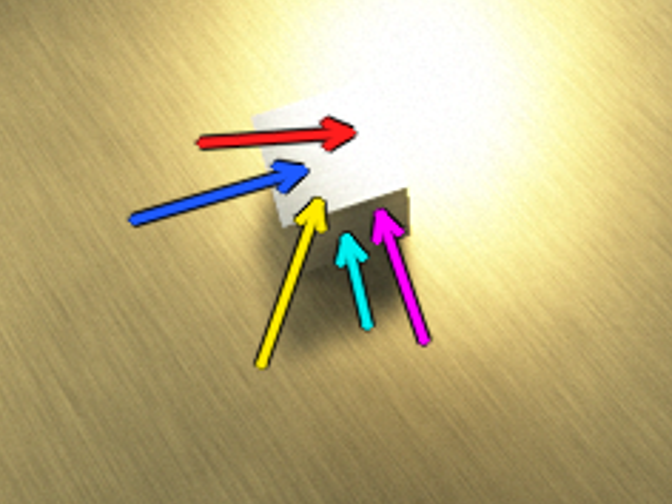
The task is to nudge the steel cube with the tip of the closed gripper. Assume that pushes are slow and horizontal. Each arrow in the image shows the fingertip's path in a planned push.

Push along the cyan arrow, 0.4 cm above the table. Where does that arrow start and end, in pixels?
From (367, 325) to (346, 238)

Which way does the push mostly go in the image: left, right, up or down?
up

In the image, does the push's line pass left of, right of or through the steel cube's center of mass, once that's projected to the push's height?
Through it

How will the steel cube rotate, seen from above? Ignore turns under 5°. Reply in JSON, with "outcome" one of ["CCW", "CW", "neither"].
{"outcome": "neither"}
